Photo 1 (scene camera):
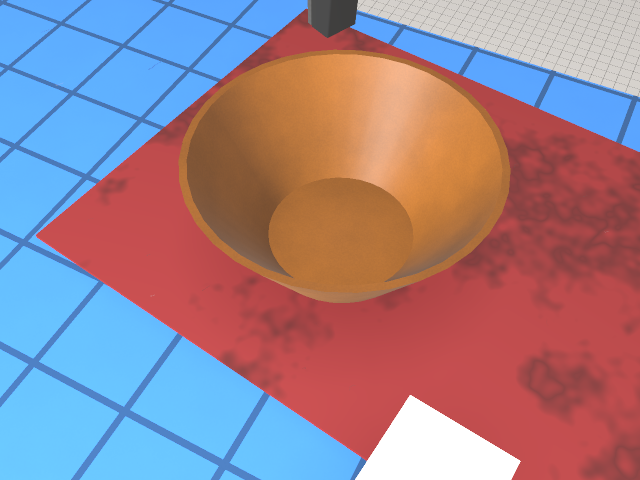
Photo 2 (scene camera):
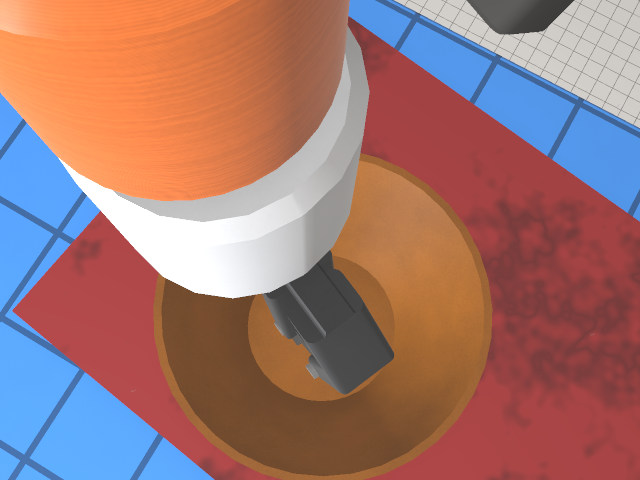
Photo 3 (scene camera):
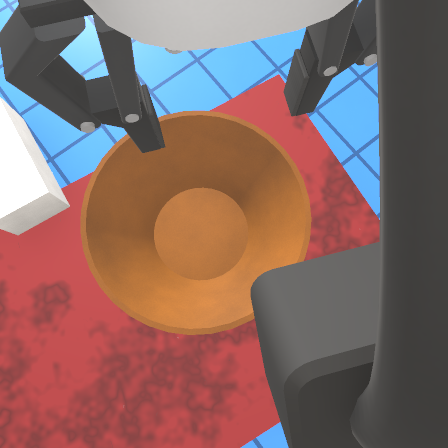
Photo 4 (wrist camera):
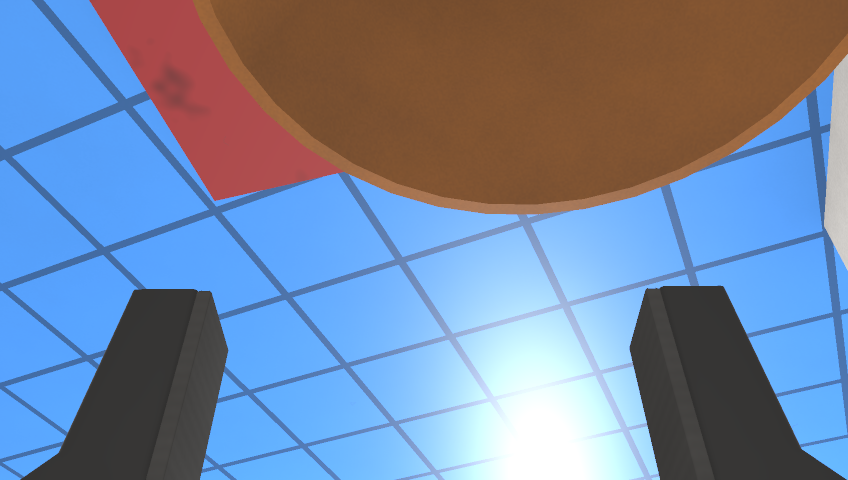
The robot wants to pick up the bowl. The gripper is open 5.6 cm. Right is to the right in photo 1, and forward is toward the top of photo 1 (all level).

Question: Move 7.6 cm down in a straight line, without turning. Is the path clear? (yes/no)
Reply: yes
